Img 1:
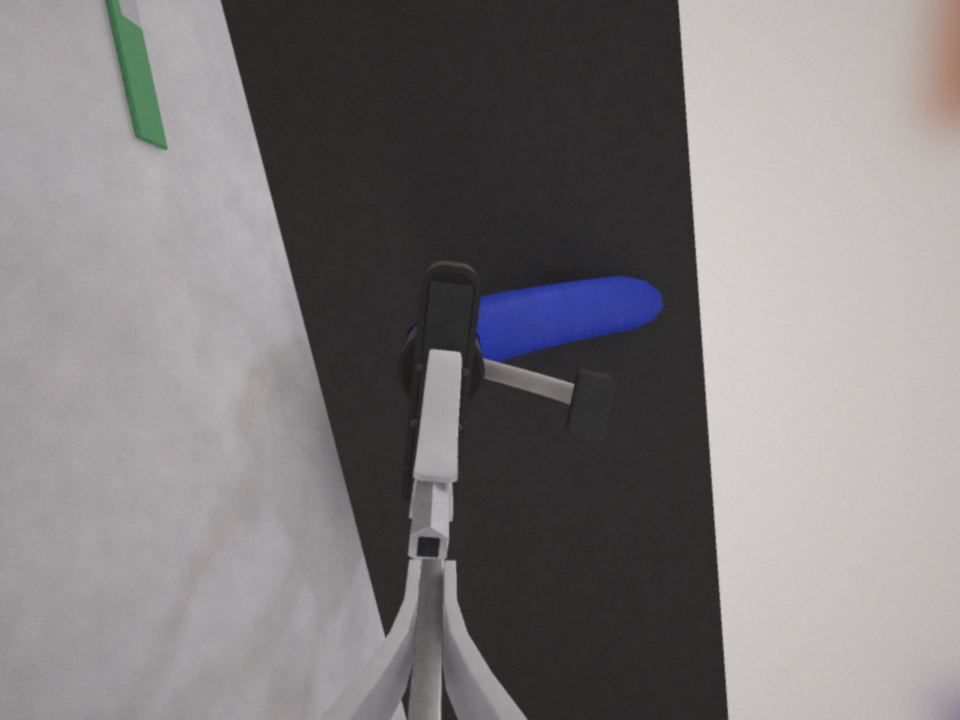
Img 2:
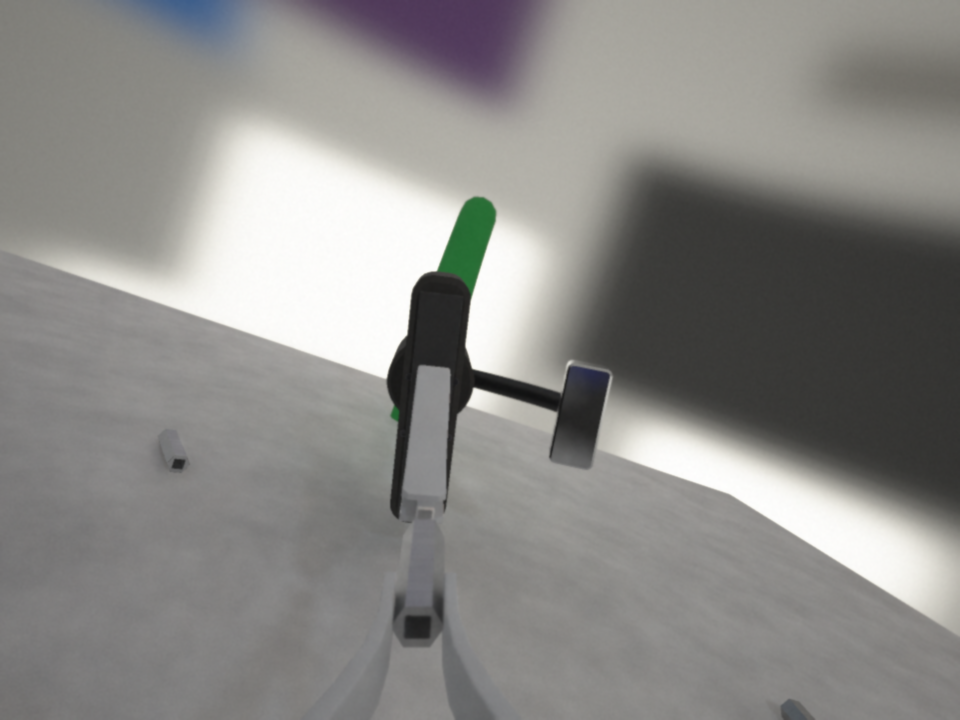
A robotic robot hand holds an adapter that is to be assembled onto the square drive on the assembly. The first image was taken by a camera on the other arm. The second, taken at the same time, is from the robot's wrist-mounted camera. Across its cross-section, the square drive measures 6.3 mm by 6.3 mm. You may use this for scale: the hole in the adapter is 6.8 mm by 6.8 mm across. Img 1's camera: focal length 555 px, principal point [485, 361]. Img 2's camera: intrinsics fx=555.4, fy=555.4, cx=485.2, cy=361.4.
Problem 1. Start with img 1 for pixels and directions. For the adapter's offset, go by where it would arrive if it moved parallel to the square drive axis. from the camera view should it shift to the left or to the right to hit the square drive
to the right
